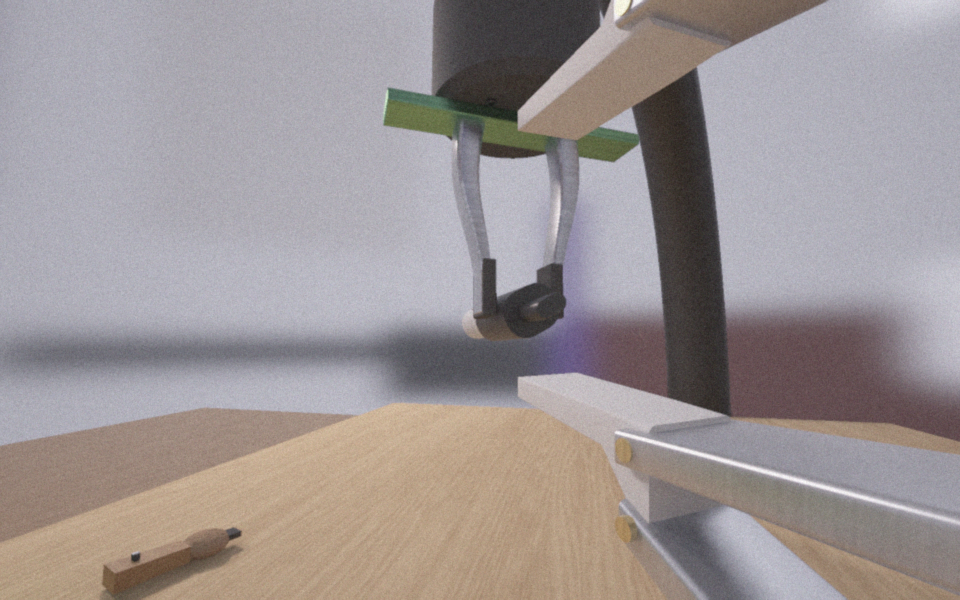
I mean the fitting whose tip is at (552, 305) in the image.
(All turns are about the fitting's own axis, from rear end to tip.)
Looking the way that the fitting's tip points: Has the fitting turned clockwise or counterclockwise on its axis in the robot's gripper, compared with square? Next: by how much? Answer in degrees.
28 degrees clockwise
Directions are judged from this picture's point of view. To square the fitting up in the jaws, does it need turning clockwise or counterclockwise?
Clockwise
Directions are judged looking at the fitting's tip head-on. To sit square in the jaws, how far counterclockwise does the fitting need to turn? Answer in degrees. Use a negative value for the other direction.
-28
